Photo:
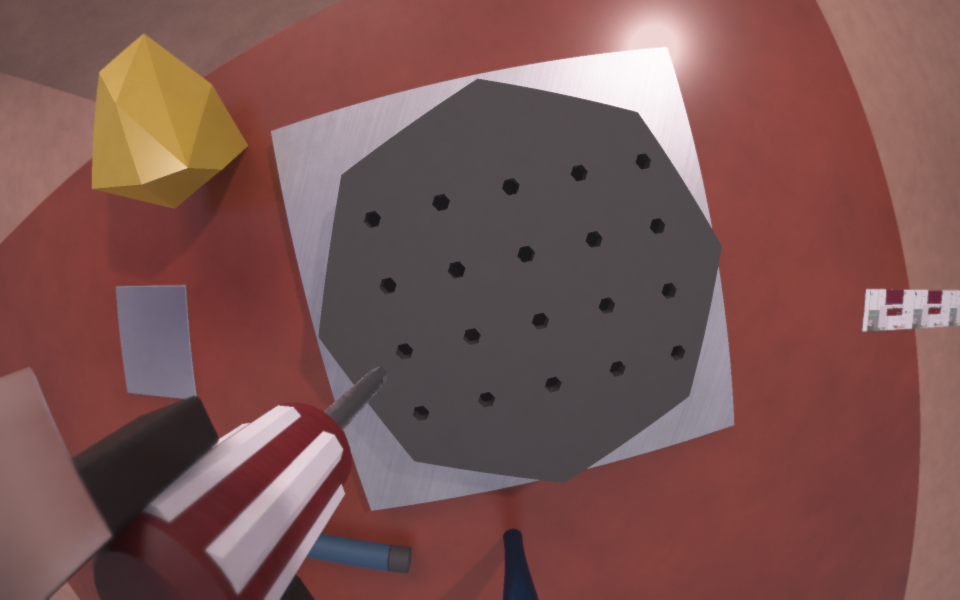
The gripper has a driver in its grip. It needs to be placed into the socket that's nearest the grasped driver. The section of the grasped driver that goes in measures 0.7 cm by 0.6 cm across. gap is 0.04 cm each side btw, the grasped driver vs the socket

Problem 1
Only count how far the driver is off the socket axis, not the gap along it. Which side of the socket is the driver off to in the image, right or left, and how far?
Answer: Left, 4 mm
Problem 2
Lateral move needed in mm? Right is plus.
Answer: 4 mm
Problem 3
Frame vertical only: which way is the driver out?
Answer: Toward the bottom
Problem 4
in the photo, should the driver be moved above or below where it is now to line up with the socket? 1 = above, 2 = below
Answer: 1
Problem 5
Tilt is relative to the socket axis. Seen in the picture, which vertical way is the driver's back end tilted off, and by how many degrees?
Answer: Up, 4°
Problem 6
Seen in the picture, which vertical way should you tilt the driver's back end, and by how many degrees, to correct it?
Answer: Down, 4°
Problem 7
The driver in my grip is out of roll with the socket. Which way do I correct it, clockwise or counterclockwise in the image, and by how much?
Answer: Clockwise, by 7°.
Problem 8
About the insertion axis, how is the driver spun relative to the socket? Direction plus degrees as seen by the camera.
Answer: CCW 7°
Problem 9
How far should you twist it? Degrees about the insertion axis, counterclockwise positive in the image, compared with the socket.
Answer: -7
